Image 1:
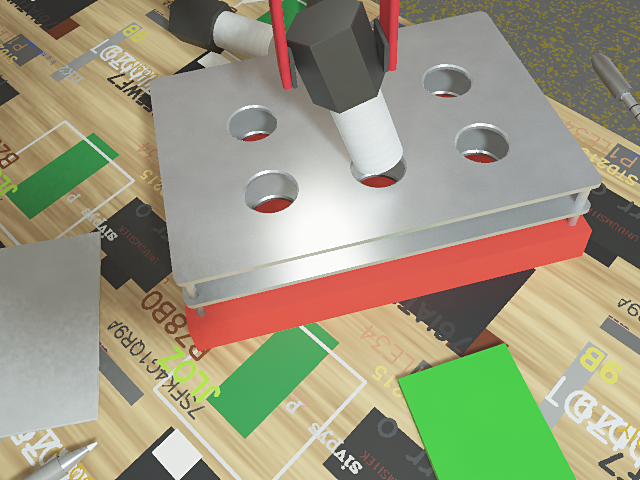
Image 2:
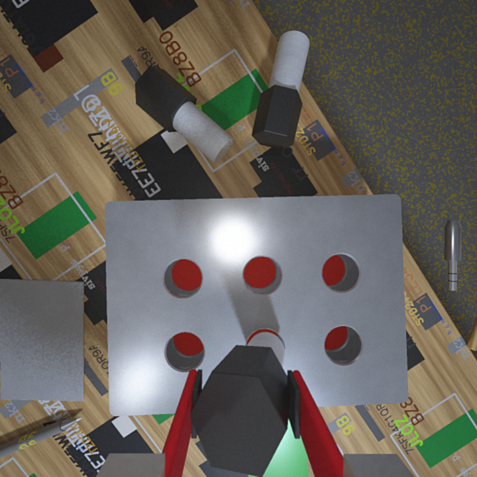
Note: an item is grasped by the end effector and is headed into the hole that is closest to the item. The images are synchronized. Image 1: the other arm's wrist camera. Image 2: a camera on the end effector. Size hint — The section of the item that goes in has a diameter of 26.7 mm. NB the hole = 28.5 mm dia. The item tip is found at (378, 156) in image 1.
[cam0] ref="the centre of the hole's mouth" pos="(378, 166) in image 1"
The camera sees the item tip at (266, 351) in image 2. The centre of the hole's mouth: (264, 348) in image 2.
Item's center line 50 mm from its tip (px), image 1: (347, 81)
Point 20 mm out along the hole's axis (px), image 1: (378, 139)
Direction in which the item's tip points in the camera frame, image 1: [0.36, 0.62, 0.70]
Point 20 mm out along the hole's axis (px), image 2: (268, 362)
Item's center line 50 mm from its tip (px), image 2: (253, 381)
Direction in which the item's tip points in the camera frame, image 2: [0.25, 0.15, 0.95]
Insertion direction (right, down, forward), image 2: [-0.02, 0.01, 1.00]
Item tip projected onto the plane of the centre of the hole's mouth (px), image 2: (265, 347)
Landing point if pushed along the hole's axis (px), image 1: (378, 165)

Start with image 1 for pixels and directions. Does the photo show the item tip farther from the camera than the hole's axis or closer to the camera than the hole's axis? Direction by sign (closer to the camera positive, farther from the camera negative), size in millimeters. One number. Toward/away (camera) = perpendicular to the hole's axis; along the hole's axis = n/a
-1.0

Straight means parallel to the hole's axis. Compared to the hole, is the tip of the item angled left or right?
Right.

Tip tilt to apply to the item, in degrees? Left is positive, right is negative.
+18°

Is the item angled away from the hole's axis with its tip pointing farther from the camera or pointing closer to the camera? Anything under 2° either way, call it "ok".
Closer

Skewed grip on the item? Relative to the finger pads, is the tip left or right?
Right

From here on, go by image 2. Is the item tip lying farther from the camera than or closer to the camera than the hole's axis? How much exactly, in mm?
Closer, 0.9 mm

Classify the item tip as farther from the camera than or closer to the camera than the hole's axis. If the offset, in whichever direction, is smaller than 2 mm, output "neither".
neither
